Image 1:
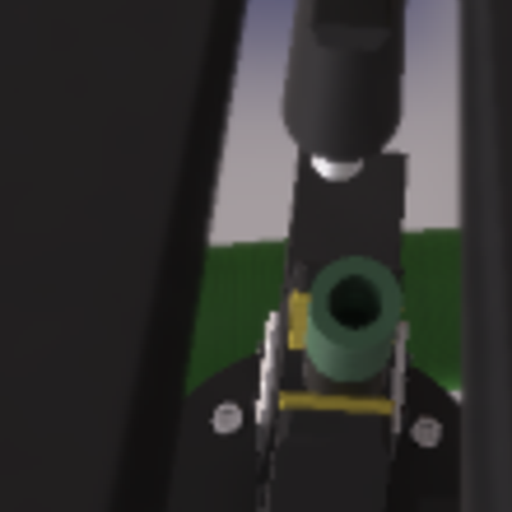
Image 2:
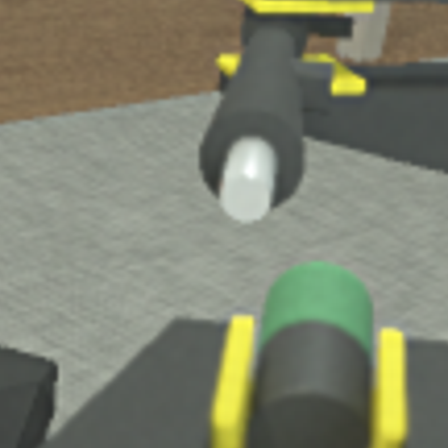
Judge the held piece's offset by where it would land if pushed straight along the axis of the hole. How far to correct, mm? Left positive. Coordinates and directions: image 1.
-3 mm

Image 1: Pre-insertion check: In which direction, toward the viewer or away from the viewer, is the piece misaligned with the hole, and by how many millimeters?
Away from the viewer, 8 mm

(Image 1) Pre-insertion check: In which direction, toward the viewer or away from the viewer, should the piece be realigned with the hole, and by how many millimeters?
Toward the viewer, 8 mm
